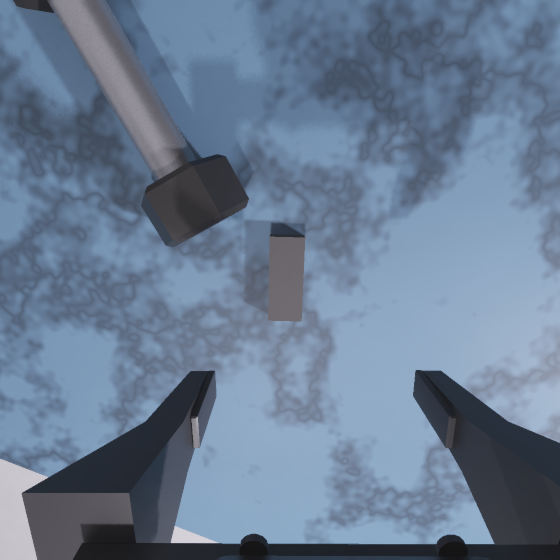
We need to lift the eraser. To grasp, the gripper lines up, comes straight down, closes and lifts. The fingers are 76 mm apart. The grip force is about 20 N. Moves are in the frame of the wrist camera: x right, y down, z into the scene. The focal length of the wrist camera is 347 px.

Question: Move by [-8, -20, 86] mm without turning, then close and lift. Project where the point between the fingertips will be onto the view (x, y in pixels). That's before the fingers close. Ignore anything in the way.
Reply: [288, 311]

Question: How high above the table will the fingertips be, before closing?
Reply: 8 mm

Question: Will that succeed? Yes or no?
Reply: Yes
